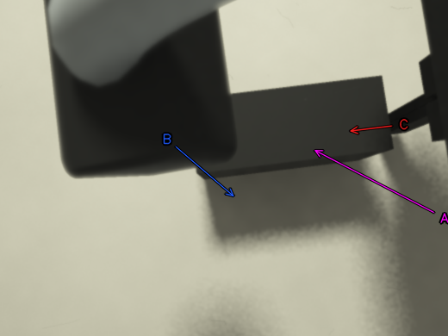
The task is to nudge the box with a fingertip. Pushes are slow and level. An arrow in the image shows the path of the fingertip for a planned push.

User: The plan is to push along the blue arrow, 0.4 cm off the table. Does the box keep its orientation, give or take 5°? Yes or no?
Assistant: No
